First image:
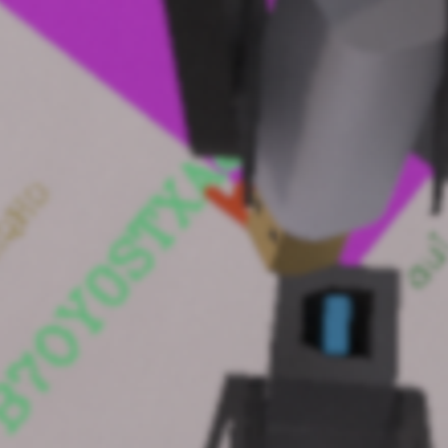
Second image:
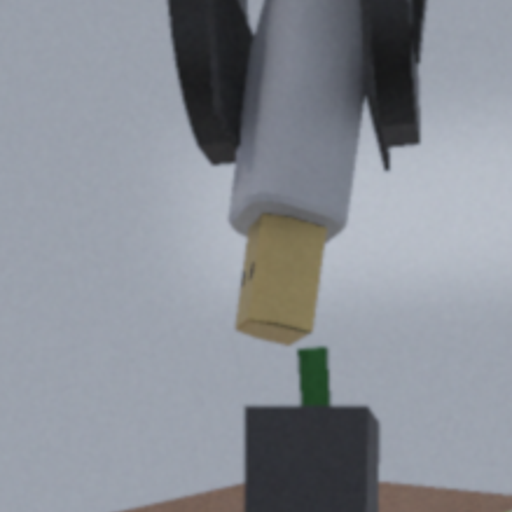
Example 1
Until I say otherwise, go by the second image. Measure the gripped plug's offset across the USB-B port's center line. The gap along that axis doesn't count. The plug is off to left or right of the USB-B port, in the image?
Left

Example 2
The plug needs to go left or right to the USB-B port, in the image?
Right

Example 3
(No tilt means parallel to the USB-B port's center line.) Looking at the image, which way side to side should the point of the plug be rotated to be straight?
Right

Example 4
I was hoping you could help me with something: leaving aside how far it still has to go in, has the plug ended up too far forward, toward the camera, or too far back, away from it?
back

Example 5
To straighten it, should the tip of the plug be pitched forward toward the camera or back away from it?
The tip should be pitched back away from the camera.

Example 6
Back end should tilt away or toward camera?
toward
